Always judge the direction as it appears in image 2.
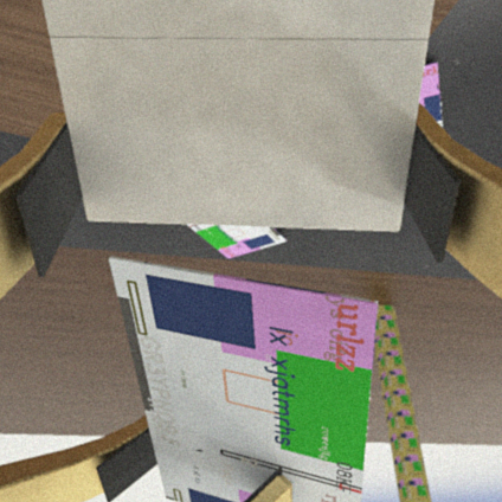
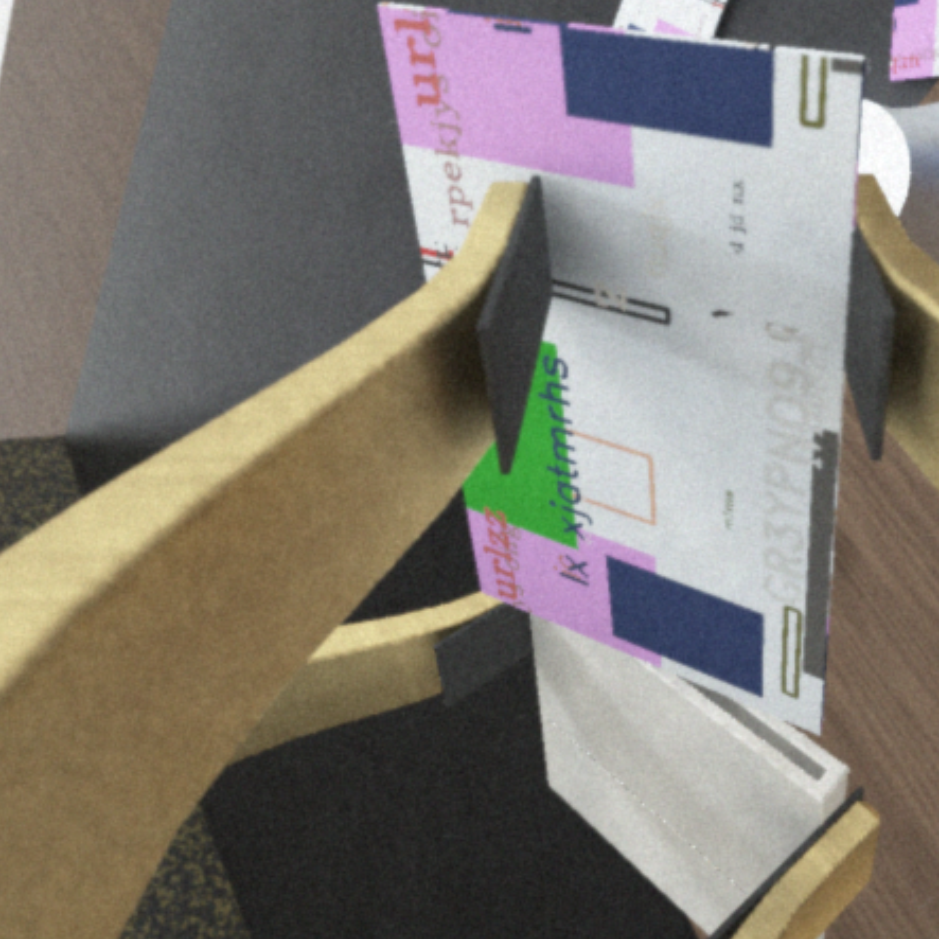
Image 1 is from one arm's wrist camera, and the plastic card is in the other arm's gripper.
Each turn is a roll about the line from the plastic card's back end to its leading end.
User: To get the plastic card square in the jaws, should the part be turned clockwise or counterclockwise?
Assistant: Counterclockwise
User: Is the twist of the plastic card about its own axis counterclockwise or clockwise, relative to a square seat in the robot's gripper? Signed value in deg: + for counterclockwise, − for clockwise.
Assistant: -29
